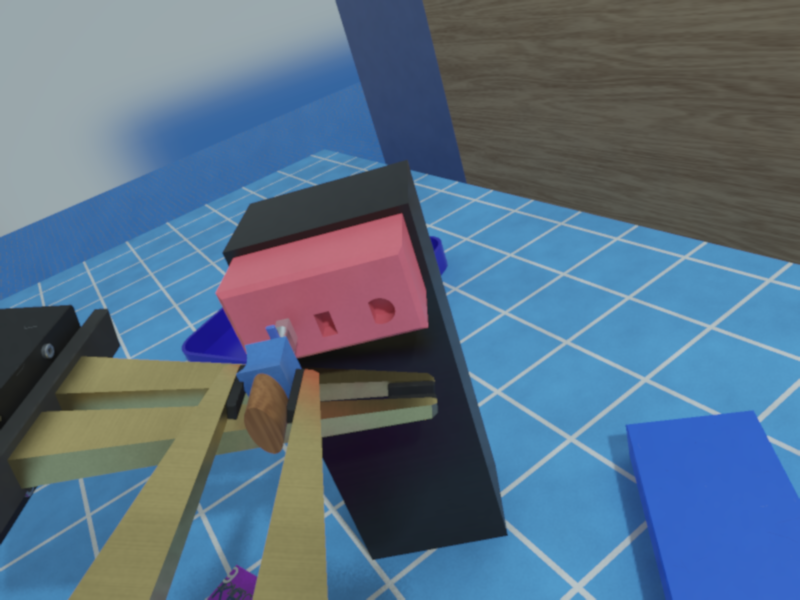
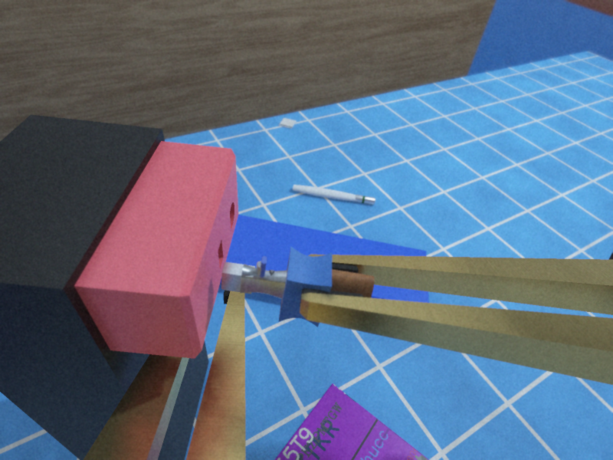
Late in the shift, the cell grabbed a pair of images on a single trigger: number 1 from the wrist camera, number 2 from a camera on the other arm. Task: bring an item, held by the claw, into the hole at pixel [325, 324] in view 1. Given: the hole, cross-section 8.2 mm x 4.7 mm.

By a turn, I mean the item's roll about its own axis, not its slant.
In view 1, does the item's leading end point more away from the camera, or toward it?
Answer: Away

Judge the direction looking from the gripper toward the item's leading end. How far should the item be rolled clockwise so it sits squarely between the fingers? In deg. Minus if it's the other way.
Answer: 19.2
